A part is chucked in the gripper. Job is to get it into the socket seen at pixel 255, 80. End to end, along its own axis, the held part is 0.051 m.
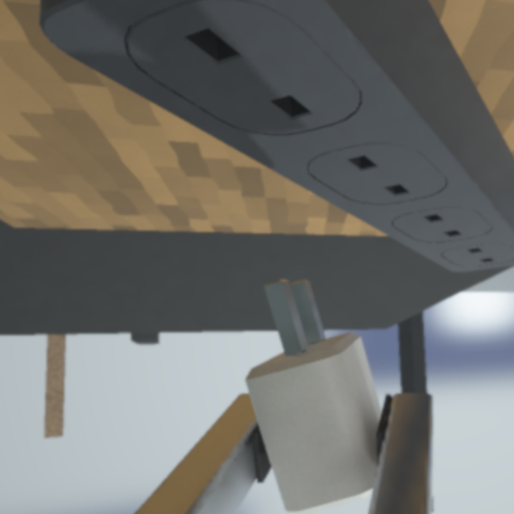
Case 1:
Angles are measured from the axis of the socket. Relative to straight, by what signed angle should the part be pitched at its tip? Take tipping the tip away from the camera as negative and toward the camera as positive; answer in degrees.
-8°
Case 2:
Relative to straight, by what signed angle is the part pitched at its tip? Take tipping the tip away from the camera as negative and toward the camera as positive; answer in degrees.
+8°
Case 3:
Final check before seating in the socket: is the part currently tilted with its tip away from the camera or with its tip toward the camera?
It is tilted with its tip 8° toward the camera.
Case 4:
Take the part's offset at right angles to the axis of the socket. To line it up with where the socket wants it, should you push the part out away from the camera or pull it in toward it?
Pull in
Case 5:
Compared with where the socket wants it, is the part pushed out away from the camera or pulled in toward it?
Pushed out
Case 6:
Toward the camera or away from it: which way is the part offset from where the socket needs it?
Away
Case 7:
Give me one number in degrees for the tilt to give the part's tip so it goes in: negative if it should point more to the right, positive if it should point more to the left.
-15°
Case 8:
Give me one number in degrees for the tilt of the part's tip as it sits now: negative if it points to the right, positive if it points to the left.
+15°
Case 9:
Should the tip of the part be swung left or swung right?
It should be swung right.
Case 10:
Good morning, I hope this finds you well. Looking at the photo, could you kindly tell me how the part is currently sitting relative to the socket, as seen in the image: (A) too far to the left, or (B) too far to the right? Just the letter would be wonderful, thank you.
B
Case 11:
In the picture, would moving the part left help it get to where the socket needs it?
Yes
